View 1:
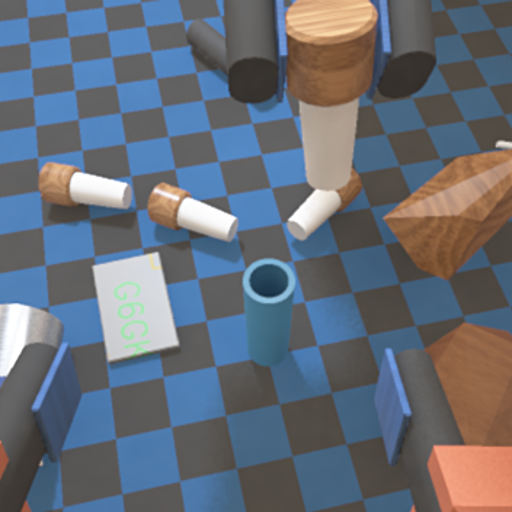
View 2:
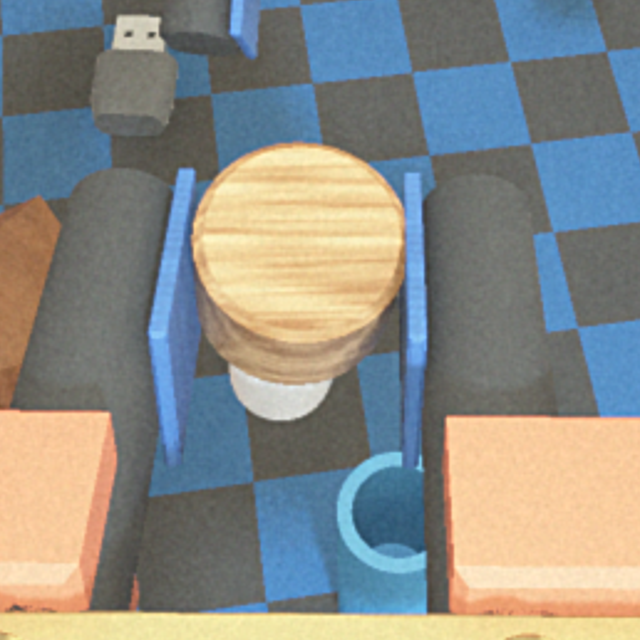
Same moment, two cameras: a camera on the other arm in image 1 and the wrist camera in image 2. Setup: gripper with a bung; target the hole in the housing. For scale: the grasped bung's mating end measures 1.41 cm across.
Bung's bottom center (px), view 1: (328, 175)
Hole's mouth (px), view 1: (269, 280)
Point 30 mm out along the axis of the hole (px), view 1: (270, 228)
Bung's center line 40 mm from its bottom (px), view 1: (329, 23)
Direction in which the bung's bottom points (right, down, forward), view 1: [0.09, 0.50, 0.86]
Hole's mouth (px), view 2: (399, 511)
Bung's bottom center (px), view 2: (281, 371)
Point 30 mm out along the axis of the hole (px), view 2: (406, 440)
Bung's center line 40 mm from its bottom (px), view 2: (301, 244)
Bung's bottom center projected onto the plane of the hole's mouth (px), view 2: (295, 509)
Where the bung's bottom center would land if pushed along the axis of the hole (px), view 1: (312, 278)
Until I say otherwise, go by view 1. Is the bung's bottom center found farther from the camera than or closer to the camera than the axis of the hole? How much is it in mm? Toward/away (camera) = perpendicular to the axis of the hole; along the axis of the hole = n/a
Farther, 2.4 mm
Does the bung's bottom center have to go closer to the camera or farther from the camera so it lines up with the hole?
Closer
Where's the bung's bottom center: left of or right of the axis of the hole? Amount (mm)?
Right, 15.7 mm
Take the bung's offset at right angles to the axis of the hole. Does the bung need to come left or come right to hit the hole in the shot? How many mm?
Left, 15.7 mm
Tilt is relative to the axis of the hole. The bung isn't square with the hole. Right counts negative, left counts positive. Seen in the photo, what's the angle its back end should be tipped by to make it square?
-6.4°
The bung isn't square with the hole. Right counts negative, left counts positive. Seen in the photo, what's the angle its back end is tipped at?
6.4°
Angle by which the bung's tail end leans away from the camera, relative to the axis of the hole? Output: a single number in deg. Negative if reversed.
6.0
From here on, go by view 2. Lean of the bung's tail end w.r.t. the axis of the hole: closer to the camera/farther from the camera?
Closer
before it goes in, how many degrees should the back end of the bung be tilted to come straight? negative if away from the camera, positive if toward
-7.0°
